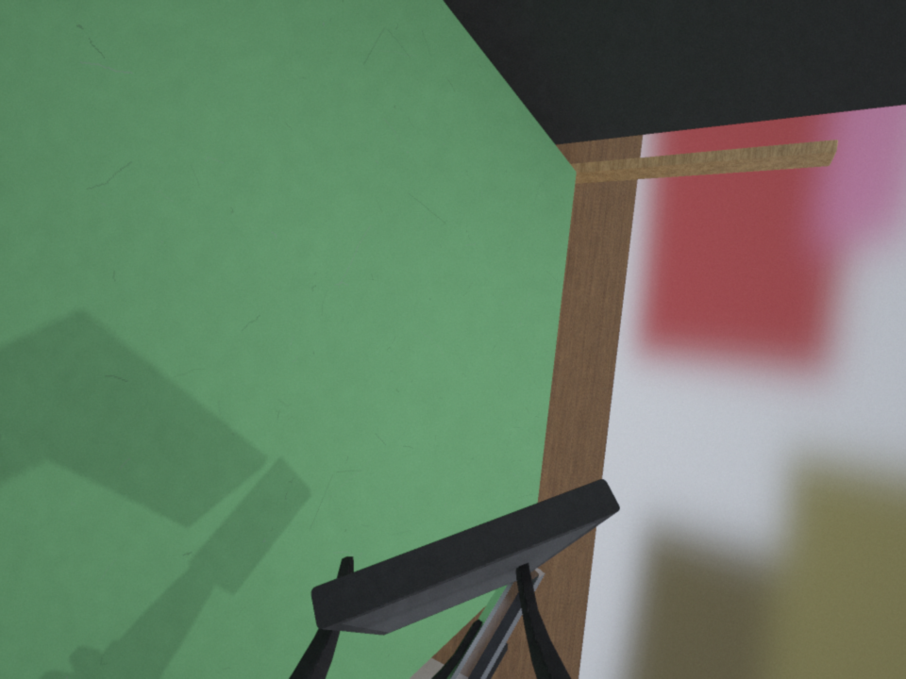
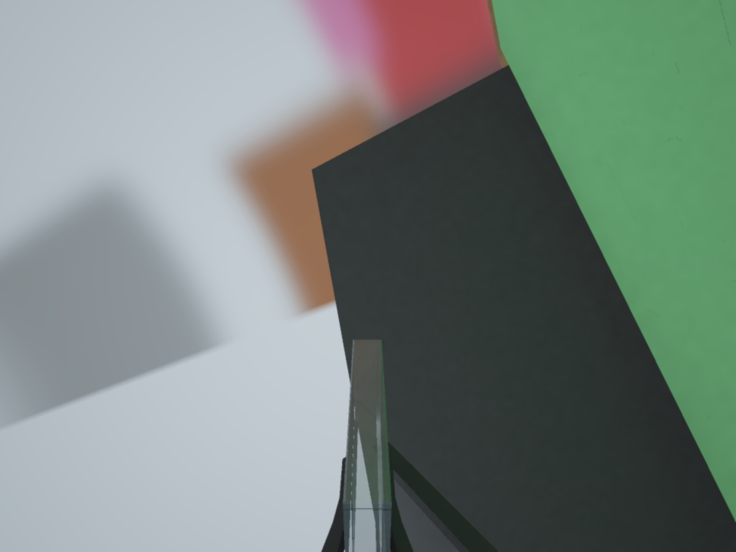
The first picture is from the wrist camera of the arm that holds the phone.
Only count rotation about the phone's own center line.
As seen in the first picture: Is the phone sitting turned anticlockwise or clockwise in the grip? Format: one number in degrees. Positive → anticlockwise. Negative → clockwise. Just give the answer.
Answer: 21
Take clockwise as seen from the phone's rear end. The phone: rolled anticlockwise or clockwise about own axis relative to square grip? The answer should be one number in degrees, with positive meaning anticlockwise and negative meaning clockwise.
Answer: 21
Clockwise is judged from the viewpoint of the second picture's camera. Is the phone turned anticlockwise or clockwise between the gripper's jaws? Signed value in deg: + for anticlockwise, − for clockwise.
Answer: -21
